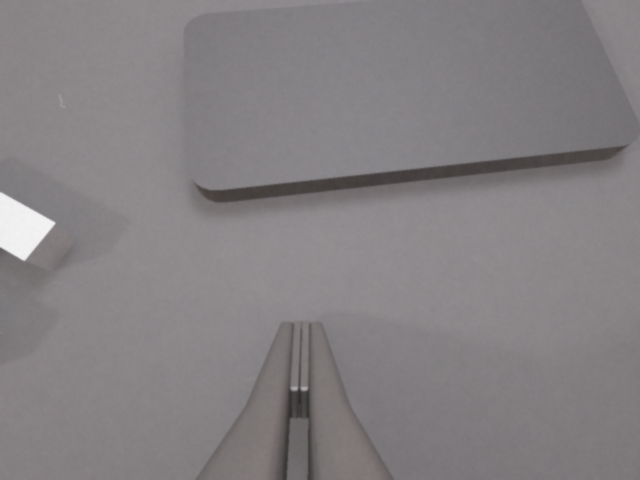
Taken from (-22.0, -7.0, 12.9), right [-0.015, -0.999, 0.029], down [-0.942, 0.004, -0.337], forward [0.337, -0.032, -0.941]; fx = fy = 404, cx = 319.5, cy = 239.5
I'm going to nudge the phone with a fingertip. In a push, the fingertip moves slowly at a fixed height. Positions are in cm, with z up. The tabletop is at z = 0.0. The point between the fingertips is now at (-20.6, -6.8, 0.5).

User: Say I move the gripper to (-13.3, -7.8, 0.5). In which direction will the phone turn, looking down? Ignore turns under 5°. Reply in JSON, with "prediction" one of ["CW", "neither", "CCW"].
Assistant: {"prediction": "CW"}

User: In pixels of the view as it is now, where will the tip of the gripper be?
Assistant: (328, 128)

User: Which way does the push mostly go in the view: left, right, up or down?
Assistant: up

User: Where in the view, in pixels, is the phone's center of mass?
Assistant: (402, 85)

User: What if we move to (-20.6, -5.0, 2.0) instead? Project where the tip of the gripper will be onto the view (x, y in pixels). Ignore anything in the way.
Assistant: (231, 328)

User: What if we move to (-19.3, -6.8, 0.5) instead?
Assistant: (301, 292)

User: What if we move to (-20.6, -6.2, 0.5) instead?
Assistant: (281, 334)
